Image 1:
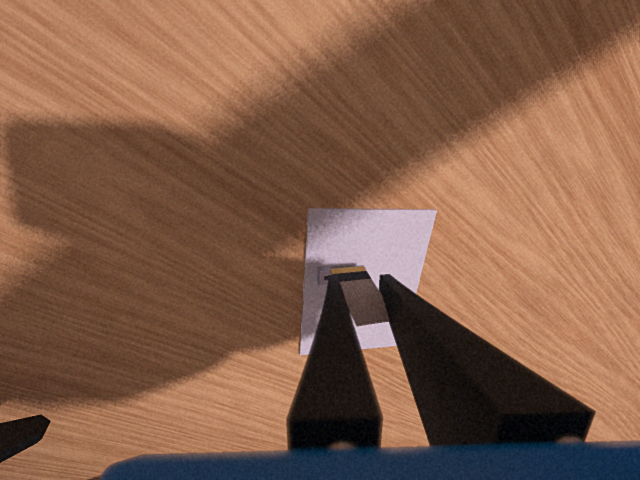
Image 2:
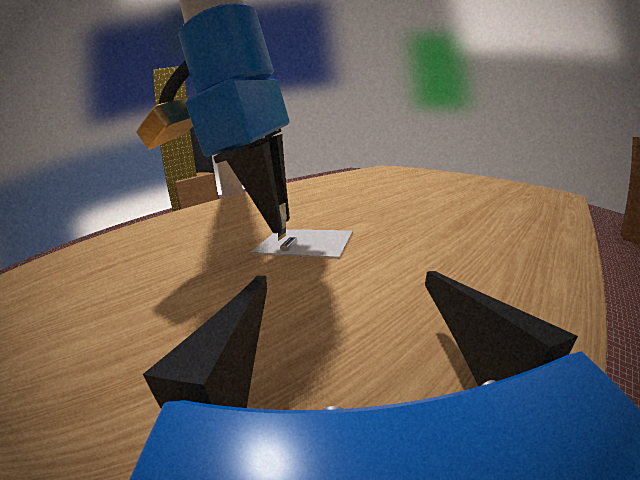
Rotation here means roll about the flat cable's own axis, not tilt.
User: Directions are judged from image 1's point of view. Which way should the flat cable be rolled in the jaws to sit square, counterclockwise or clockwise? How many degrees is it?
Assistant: Counterclockwise, 6°
